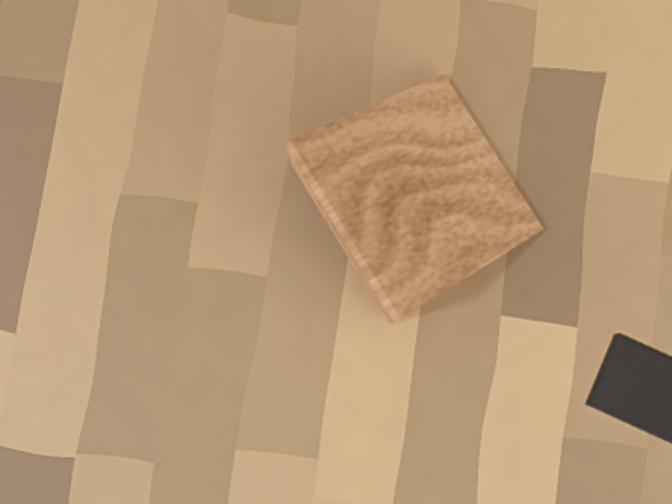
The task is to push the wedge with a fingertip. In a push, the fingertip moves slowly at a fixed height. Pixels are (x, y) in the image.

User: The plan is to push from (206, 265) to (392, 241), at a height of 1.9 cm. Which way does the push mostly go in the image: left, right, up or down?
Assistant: right

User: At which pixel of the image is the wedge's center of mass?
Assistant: (397, 206)

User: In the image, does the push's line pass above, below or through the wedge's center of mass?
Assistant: Below it

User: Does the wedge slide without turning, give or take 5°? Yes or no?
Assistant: No
